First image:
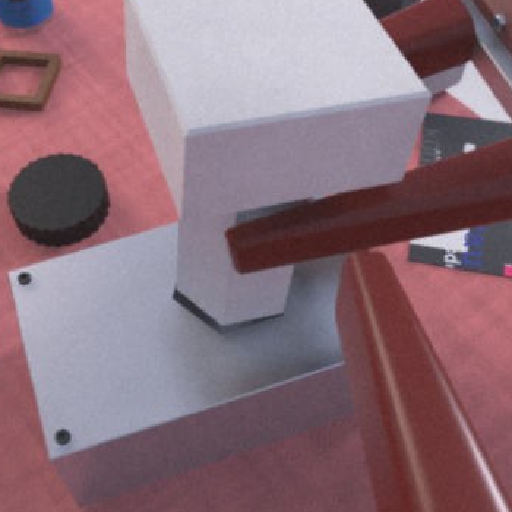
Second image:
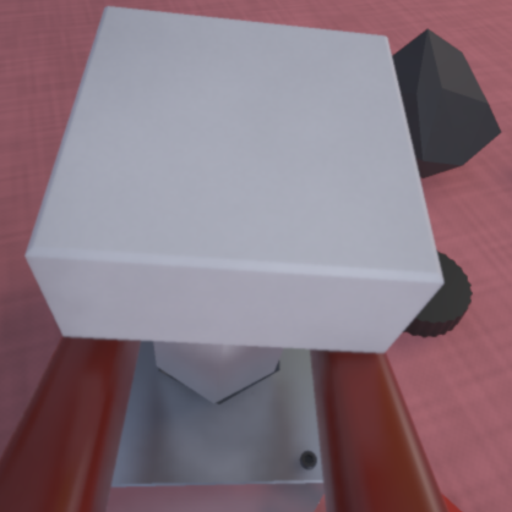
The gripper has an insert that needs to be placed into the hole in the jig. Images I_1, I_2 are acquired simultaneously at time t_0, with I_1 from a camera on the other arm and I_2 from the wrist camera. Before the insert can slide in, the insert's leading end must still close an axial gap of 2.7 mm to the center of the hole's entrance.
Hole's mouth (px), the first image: (232, 279)
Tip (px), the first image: (235, 276)
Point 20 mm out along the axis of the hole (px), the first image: (231, 245)
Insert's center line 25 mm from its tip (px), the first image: (242, 227)
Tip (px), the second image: (217, 336)
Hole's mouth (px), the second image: (220, 338)
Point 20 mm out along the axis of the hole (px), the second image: (220, 305)
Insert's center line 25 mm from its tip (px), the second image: (222, 302)
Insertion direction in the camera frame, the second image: [-0.06, 0.68, 0.73]
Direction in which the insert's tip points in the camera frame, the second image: [-0.11, 0.58, 0.80]
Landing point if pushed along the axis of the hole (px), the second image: (217, 341)
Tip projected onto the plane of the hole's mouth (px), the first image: (235, 280)
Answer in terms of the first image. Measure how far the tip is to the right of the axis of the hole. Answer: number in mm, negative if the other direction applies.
1.0
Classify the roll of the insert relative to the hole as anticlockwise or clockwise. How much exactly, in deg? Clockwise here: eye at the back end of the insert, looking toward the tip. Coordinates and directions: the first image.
2 degrees clockwise
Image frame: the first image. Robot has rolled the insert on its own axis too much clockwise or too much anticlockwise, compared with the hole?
clockwise
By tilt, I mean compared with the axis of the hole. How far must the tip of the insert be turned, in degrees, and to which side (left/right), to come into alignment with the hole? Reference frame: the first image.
6 degrees, right
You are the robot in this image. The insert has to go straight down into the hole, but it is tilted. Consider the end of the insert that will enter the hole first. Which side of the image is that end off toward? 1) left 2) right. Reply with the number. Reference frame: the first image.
1
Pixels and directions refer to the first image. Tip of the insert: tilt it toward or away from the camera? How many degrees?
Away, 5°
